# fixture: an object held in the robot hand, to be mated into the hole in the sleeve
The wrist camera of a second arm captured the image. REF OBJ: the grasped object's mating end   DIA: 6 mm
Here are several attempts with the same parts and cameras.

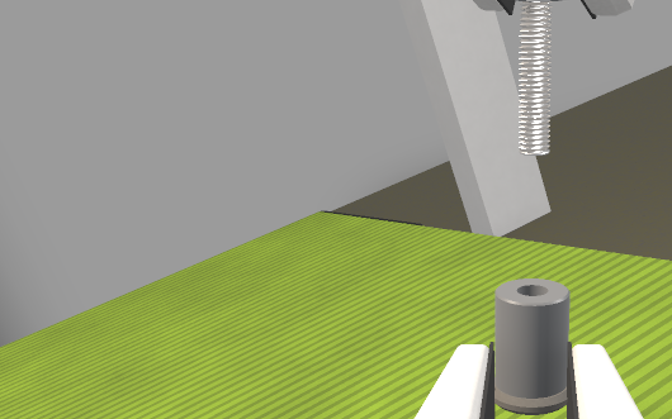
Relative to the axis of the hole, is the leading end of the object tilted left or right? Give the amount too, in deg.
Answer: 0 deg
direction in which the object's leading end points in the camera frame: [-0.01, 0.93, 0.37]

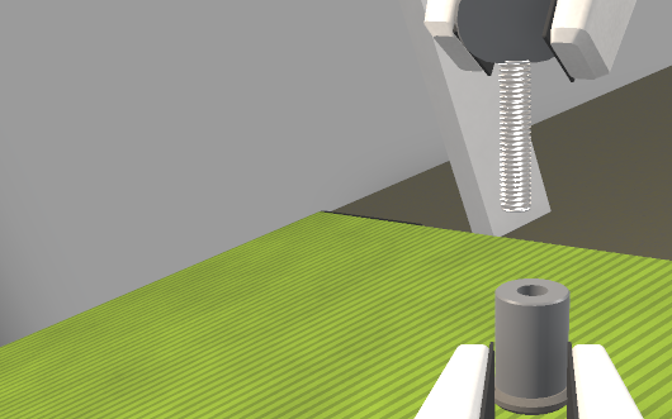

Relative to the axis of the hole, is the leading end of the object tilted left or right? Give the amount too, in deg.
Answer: 0 deg
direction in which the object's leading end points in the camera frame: [0.00, 0.93, 0.36]

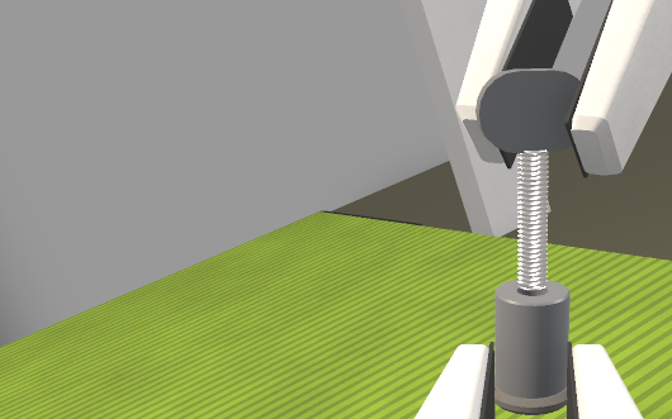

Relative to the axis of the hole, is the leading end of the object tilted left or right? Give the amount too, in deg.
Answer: 0 deg
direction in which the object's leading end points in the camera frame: [-0.01, 0.93, 0.37]

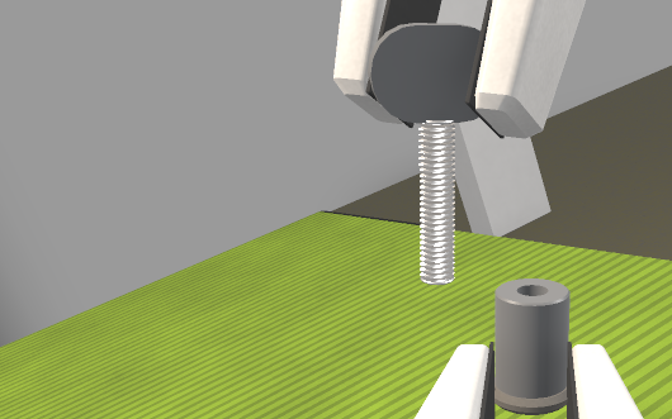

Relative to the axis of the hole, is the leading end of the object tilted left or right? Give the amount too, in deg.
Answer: 2 deg left
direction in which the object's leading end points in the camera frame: [-0.04, 0.93, 0.38]

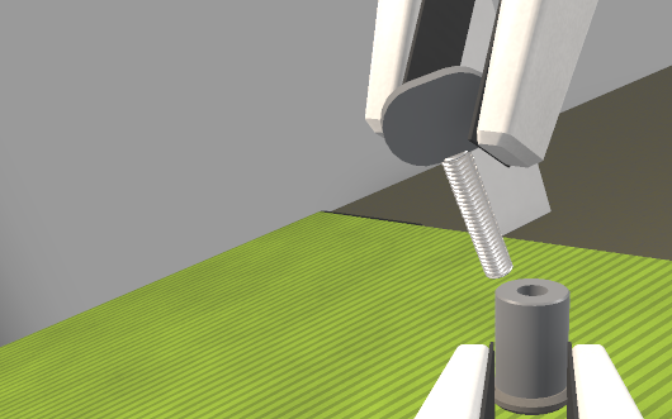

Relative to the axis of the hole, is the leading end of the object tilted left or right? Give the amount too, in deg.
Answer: 17 deg right
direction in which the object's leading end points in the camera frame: [0.27, 0.76, 0.59]

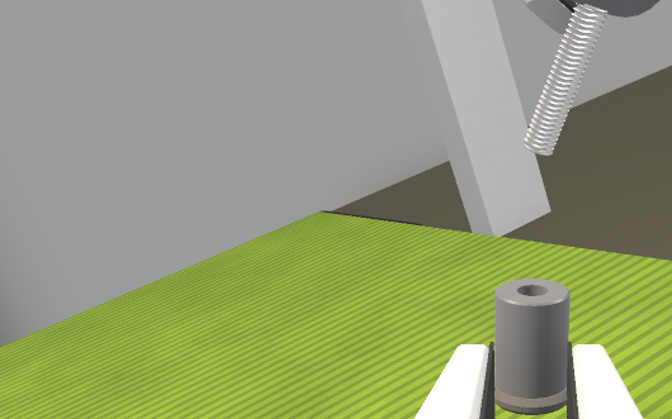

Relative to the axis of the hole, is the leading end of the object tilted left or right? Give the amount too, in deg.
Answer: 20 deg left
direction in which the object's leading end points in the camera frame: [-0.35, 0.80, 0.49]

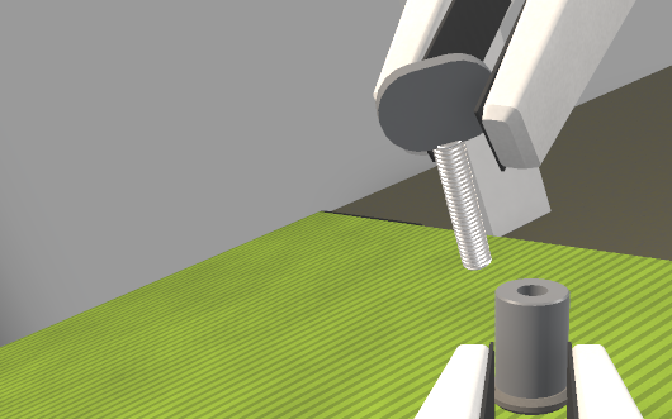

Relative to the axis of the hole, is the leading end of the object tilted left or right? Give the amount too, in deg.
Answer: 10 deg right
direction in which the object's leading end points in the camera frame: [0.15, 0.76, 0.64]

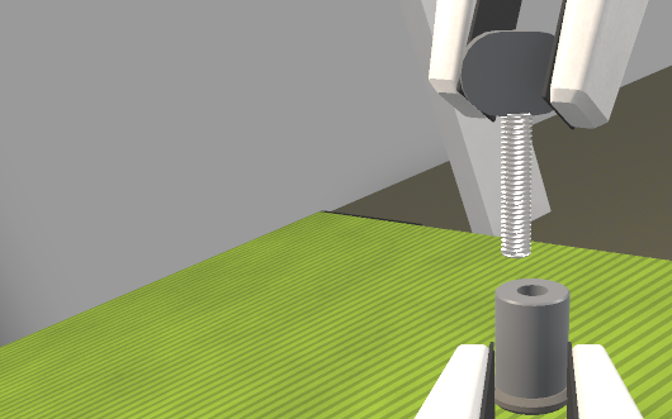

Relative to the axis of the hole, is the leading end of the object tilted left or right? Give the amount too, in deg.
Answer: 0 deg
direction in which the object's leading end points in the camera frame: [-0.01, 0.93, 0.37]
